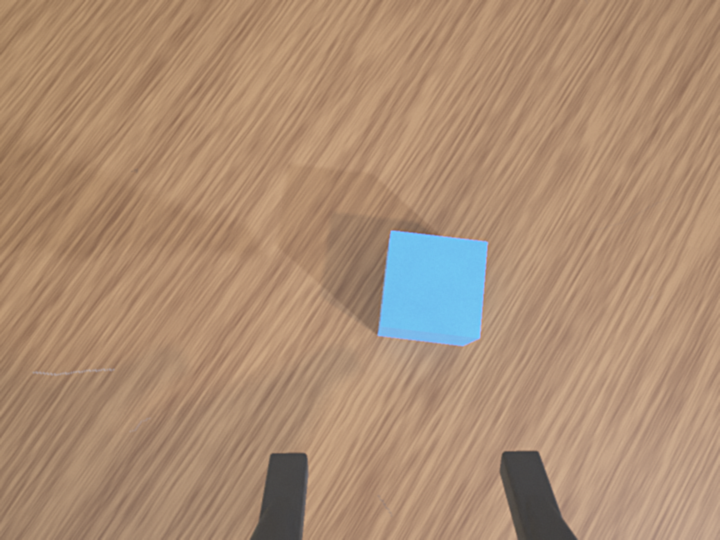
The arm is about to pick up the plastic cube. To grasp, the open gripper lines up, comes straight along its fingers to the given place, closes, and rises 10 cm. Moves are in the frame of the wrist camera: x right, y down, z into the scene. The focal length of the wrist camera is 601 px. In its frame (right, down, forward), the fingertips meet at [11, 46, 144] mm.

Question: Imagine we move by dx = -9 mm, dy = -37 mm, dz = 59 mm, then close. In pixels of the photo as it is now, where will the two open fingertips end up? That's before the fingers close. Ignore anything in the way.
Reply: [296, 296] and [432, 295]

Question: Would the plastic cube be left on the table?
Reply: Yes.

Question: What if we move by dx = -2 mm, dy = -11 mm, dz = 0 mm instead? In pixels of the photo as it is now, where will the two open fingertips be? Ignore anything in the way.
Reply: [301, 418] and [493, 416]

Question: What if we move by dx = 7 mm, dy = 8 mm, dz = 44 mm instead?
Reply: [342, 444] and [489, 443]
